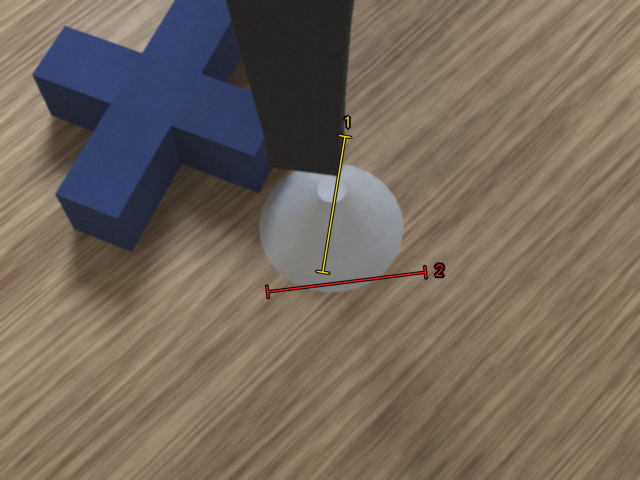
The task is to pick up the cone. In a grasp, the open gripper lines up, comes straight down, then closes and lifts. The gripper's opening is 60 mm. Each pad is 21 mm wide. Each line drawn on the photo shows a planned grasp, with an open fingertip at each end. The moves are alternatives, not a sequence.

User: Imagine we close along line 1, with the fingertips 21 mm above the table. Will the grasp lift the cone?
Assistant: No.

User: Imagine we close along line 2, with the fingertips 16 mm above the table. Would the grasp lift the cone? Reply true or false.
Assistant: false
